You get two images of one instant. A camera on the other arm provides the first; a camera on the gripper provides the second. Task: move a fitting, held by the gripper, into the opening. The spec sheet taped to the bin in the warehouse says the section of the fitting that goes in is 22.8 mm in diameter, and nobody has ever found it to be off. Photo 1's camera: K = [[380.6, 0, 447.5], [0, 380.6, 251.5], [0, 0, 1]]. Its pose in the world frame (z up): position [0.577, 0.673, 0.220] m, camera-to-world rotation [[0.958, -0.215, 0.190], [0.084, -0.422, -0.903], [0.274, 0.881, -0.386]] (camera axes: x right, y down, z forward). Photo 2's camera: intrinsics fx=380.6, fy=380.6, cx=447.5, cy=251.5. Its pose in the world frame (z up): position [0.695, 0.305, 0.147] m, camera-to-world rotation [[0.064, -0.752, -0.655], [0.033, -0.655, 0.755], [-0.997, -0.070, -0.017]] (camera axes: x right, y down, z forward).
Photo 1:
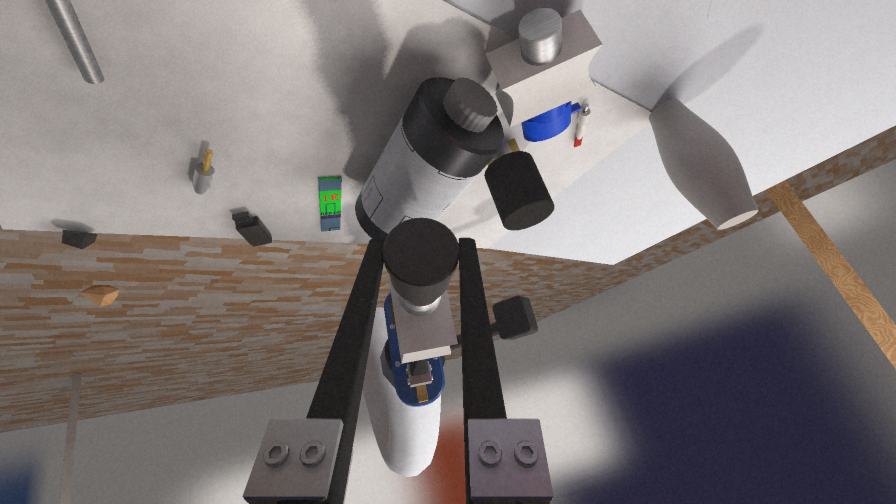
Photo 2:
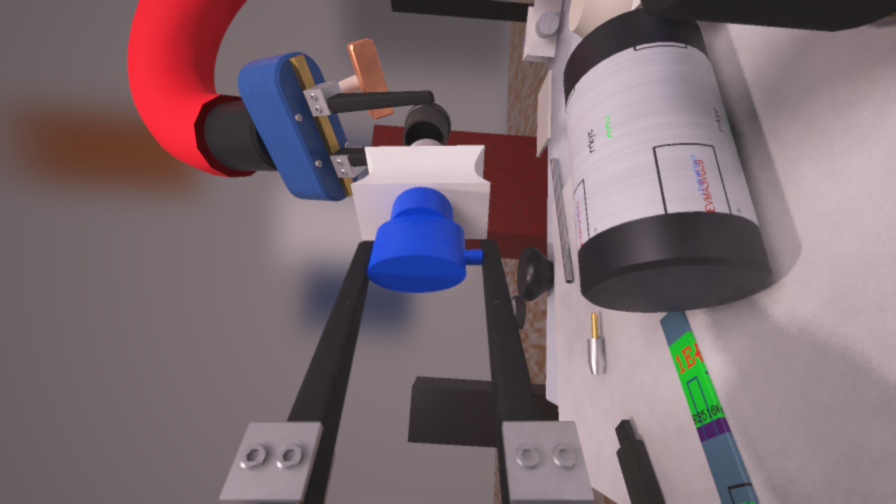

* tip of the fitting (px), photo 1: (420, 285)
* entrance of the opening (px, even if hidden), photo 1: (420, 274)
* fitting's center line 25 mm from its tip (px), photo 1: (419, 299)
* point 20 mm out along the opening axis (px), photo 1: (420, 290)
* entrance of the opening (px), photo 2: (424, 140)
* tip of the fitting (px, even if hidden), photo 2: (427, 158)
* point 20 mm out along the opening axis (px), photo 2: (420, 156)
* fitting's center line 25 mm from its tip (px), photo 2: (425, 181)
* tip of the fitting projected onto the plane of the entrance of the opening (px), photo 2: (431, 139)
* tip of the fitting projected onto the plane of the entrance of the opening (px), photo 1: (421, 265)

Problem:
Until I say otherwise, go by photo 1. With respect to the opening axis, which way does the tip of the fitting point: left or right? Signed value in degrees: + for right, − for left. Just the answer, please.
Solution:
1

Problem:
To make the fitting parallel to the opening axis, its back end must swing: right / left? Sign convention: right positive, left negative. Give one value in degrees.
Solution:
1

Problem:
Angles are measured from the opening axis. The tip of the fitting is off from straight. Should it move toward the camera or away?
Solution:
away

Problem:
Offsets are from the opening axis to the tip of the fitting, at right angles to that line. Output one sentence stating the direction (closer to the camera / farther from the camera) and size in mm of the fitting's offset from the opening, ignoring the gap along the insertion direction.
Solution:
The fitting is 4.3 mm farther from the camera.

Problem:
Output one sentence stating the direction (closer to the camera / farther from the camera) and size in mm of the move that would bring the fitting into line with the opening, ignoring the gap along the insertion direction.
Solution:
Move it 4.3 mm closer to the camera.
